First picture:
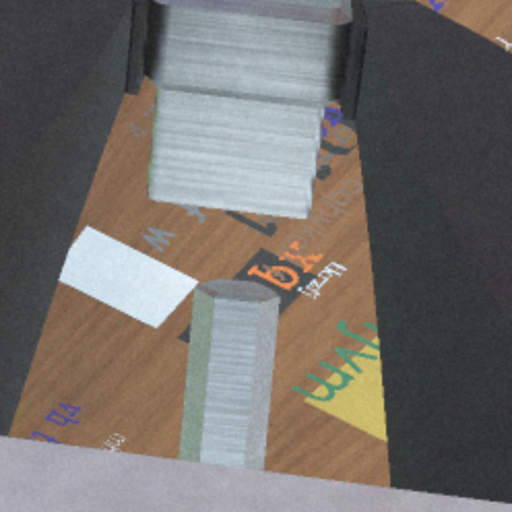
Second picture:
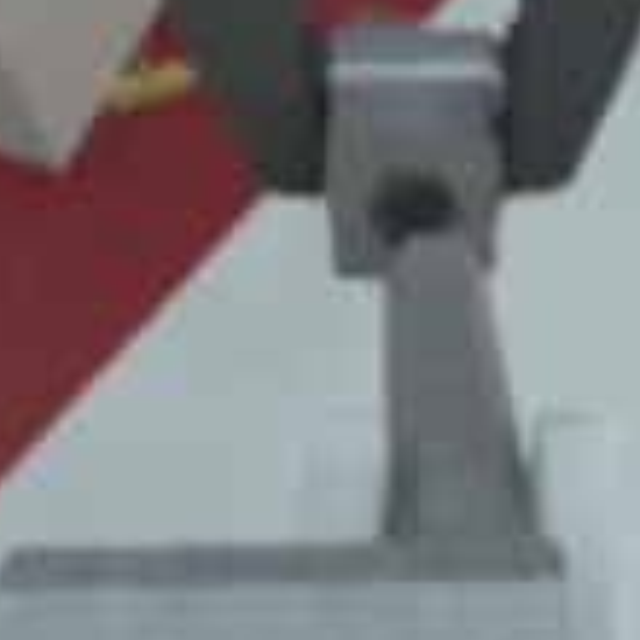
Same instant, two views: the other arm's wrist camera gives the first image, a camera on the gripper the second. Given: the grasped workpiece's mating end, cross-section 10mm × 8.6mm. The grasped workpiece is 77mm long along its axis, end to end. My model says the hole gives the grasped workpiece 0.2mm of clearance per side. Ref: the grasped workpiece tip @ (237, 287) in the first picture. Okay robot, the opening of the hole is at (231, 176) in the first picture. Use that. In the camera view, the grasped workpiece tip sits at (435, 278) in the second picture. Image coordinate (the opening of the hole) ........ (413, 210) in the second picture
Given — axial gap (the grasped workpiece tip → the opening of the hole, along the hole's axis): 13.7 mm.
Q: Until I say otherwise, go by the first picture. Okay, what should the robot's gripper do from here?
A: Swing the grasped workpiece's rear end 17° farther from the camera, pivoting on its tip. Shift the grasped workpiece 2.2 mm left. Then guide it straight in.
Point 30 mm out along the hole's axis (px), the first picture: (205, 401)
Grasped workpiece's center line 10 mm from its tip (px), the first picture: (229, 372)
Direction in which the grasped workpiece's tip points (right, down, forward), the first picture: [0.09, -1.00, -0.02]
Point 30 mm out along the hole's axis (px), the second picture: (412, 380)
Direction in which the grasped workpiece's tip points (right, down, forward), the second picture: [-0.04, -0.44, 0.90]
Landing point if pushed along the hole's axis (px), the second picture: (434, 207)
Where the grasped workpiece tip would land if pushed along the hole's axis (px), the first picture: (250, 180)
